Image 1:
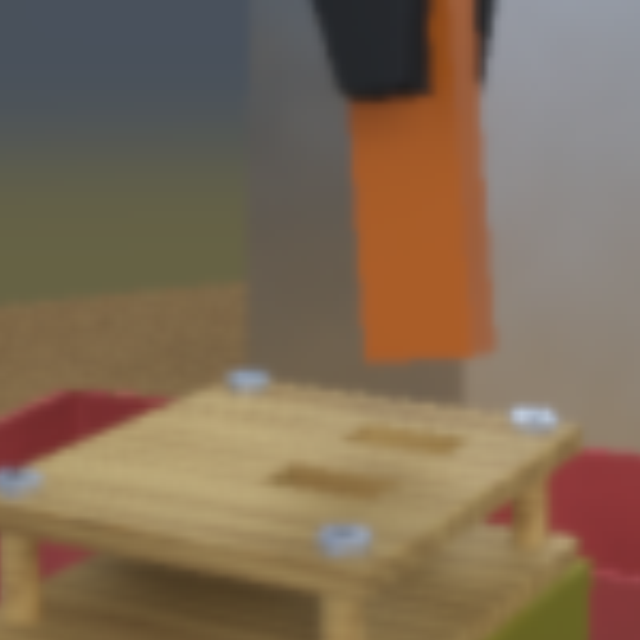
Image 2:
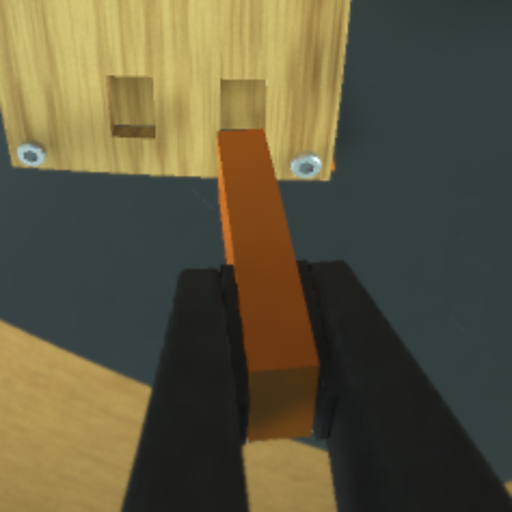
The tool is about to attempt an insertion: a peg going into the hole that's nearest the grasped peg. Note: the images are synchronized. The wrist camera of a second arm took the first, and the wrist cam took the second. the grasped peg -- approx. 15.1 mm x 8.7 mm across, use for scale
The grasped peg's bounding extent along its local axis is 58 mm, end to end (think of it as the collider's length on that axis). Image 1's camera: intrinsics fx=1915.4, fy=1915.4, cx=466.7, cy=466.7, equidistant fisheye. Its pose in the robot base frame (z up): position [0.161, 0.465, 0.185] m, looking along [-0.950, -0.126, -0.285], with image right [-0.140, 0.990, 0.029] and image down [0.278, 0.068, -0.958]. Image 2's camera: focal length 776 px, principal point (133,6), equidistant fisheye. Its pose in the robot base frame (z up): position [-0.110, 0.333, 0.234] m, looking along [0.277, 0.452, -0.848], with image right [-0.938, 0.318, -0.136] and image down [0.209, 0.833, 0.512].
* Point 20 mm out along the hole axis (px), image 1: (409,293)
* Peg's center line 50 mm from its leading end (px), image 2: (275,363)
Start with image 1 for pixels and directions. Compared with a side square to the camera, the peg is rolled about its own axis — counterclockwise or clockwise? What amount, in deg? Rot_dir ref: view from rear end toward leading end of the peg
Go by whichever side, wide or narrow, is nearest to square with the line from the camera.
Clockwise, 23 deg
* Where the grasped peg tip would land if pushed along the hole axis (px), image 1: (429,442)
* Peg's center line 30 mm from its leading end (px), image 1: (416,131)
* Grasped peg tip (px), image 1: (431,357)
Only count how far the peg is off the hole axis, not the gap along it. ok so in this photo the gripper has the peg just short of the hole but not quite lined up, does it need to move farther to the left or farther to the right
farther to the left
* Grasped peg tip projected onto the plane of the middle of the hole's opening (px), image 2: (242,124)
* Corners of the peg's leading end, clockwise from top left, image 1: (365,361), (392,356), (496,352), (472,357)
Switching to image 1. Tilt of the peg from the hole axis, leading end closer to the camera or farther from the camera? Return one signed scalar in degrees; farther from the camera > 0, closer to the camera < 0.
-10
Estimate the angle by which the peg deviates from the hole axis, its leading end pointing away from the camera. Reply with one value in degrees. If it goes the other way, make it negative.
-10
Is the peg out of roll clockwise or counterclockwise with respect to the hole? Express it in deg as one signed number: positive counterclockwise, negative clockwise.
+2
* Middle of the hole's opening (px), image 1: (406,439)
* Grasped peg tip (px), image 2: (241,164)
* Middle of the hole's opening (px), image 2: (242,111)
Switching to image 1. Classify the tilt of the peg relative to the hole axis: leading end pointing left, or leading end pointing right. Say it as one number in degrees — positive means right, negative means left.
+5
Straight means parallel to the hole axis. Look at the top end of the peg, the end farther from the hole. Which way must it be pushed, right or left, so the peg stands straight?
Right
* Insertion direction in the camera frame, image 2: [0.14, -0.51, 0.85]
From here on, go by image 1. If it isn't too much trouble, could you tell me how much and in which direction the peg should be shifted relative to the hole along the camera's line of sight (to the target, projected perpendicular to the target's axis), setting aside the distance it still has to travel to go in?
1.2 mm away from the camera
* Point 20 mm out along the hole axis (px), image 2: (239,181)
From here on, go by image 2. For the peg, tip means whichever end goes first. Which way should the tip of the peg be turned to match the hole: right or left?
Right
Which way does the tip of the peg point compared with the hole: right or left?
Left
